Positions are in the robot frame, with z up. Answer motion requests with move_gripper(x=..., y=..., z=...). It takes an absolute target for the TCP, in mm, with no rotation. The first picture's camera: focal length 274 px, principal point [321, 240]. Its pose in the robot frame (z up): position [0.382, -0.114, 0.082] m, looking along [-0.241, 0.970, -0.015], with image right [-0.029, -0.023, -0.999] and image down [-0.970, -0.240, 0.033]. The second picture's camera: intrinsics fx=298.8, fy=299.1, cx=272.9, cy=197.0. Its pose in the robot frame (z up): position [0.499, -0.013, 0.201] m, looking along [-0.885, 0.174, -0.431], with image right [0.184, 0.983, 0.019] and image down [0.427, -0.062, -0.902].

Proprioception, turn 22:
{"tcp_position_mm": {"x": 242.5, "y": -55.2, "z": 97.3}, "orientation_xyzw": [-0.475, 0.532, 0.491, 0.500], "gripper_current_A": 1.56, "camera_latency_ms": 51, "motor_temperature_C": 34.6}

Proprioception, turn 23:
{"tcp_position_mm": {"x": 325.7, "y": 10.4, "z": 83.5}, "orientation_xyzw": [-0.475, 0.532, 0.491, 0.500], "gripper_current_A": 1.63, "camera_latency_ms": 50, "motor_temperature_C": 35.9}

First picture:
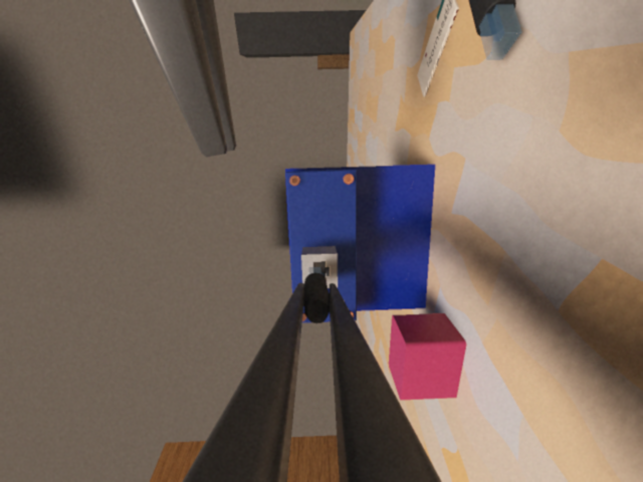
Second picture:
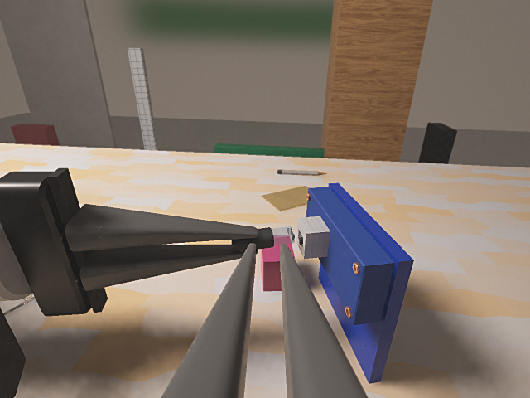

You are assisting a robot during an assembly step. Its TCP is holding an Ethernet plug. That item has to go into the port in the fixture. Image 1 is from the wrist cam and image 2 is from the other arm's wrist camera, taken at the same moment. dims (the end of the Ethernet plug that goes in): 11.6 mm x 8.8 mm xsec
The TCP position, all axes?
{"x": 325.7, "y": 10.4, "z": 83.5}

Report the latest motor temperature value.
35.9 C

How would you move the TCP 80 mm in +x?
move_gripper(x=405.7, y=10.4, z=83.5)
